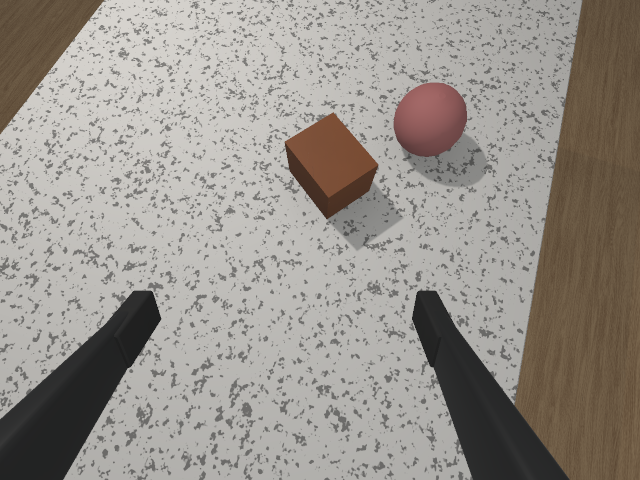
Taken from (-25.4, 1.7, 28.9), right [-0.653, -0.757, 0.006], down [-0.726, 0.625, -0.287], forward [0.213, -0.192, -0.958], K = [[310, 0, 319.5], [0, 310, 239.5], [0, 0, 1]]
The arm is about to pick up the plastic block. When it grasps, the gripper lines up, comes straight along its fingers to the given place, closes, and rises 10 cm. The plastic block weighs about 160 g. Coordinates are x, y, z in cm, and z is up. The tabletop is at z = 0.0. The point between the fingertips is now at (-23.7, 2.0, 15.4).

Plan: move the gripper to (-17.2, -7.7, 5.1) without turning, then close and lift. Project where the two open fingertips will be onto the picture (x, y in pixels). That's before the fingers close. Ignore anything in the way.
(274, 179) and (403, 179)

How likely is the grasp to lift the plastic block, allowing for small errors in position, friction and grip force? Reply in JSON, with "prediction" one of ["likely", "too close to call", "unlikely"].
{"prediction": "unlikely"}

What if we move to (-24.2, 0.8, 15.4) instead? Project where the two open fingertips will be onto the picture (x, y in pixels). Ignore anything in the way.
(189, 295) and (442, 295)

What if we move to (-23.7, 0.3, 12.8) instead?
(210, 287) and (420, 287)
